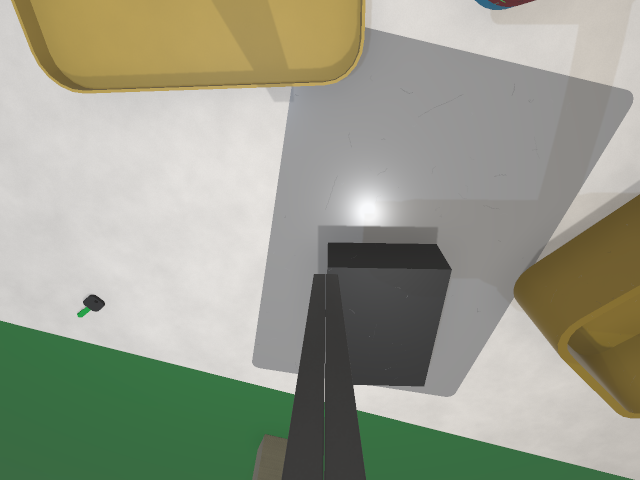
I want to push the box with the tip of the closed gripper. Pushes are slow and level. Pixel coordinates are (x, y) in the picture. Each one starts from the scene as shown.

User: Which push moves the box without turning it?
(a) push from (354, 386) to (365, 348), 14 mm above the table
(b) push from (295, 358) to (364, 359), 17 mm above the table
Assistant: (a)

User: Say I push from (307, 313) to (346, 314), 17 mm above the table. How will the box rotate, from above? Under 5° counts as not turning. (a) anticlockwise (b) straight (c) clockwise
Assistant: b

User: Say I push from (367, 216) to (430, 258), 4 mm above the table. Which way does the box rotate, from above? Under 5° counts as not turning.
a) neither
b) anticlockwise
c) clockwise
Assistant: c

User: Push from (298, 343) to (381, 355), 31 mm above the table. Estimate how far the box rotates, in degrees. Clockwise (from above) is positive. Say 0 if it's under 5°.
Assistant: -34

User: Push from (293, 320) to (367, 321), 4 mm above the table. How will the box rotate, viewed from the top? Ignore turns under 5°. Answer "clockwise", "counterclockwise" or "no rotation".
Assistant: counterclockwise

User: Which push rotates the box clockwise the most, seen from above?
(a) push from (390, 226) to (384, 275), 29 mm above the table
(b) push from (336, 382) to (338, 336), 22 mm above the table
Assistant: (b)

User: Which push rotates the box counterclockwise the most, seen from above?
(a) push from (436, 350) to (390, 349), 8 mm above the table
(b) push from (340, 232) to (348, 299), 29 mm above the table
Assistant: (b)

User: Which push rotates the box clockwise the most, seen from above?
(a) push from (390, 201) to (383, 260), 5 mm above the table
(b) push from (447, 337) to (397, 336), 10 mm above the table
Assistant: (b)

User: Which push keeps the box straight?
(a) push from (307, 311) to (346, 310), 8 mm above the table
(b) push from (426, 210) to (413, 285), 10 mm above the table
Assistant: (a)
